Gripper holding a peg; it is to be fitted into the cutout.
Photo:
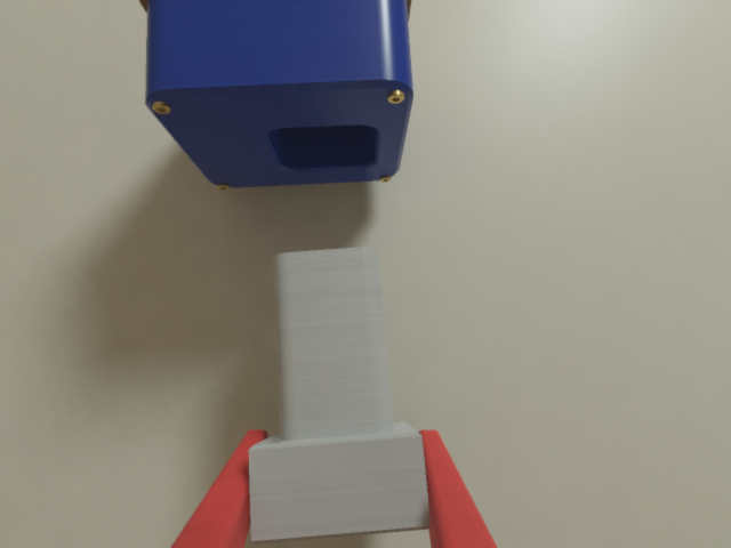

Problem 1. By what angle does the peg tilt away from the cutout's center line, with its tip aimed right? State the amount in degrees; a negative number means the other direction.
-1

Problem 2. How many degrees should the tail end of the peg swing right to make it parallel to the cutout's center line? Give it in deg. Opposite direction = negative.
-1

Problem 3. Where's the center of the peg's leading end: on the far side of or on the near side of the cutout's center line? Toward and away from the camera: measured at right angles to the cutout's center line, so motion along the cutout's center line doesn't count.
Far side

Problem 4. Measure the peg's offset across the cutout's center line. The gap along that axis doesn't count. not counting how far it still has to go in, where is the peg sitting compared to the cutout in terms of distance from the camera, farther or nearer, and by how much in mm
farther, 1.8 mm

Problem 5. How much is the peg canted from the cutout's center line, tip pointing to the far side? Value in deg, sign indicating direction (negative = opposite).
+3

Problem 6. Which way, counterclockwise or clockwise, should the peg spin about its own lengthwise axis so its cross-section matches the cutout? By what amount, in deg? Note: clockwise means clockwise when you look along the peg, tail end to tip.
0°

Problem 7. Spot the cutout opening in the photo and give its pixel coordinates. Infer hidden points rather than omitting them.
(325, 150)

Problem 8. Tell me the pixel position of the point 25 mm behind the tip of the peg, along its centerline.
(333, 338)

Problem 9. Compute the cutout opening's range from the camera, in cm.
17.9 cm

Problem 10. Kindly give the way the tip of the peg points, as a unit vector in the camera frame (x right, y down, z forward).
[-0.08, -0.97, 0.22]

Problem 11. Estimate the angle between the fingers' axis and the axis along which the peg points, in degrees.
60

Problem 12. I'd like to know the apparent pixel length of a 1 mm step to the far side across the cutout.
1.2

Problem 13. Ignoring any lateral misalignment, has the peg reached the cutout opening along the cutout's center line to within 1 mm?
No

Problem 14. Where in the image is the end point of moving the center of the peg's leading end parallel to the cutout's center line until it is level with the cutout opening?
(323, 153)

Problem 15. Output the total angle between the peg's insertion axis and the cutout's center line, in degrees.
3
